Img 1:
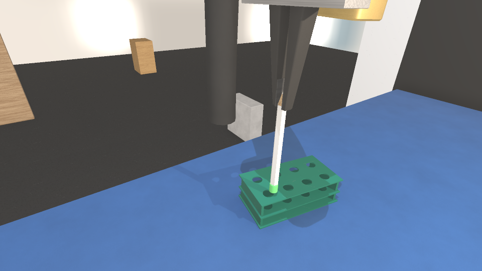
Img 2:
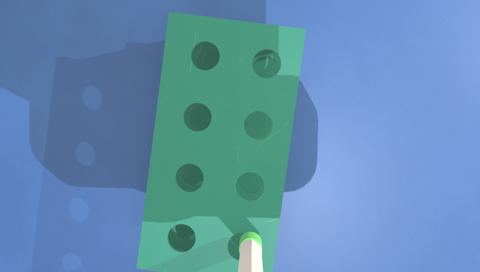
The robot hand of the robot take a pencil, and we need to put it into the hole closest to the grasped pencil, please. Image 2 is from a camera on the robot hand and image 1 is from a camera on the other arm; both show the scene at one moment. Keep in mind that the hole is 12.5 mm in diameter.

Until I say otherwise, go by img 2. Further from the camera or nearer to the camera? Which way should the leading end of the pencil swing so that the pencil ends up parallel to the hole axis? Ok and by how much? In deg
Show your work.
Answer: Leading end at (250,241)
30 mm back along its center line: (250,266)
If it were straight, that would be at (250,266)
The difference has a component of 0.0 px nearer to the camera
At about 2.81 px/mm, that's 0.0 / 2.81 = 0.0 mm
Its tail end leans asin(0.0 / 30) = 0° that way
=> 0°
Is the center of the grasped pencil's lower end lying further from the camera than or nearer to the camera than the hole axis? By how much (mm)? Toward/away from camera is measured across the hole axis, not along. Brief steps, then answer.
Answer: Img 2: leading end at (250,241), hole at (241,246)
Img 1: leading end at (273,191), hole at (268,193)
Let g be the gap along the axis, d the offset away from img 2's camera, and s the offset to the right in img 2
s ≈ 3.7 mm
In img 2 it looks -2.3 mm out along the axis: 0.29 g + 0.96 d - 0.03 s = -2.3
In img 1 it looks 3.1 mm out along the axis: 0.75 g - 0.4 d - 0.52 s = 3.1
Solving: g = 4.7 mm, d = -3.7 mm
=> 3.7 mm nearer
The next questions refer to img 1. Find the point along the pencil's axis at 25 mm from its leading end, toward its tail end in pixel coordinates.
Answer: (275,173)
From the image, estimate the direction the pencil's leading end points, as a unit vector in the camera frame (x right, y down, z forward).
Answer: [-0.02, 0.88, 0.48]
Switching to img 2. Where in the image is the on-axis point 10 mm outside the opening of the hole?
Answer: (241,254)
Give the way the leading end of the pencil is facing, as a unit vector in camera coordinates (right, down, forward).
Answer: [0.03, -0.03, 1.00]
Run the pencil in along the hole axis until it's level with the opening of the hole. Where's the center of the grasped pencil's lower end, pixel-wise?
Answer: (250,238)
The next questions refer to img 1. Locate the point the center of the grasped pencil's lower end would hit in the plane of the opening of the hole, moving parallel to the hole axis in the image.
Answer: (272,194)
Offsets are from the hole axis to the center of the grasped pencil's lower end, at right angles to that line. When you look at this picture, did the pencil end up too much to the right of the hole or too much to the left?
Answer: right
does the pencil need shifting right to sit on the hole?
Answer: no
